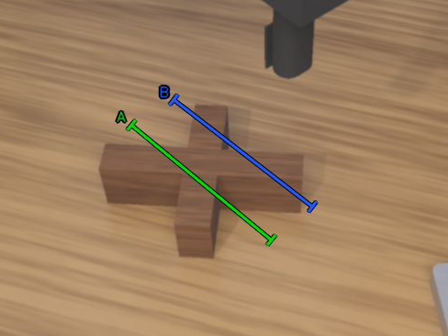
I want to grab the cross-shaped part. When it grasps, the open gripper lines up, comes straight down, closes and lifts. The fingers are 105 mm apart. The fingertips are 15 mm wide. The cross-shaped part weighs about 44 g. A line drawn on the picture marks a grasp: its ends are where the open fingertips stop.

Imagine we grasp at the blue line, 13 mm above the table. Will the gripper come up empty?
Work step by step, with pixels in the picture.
Open fingertips: (173, 99) and (312, 206)
Way in: clear.
The fingers overlap it by 14 mm from their tips.
Width at the pads: 73 mm
Once gripped, the pads press on it head-on.
Weight: about 44 g
Center of mass: (204, 178), 27 mm horizontally from the middle of where it's gripped
The pads can hold that.
Answer: No.
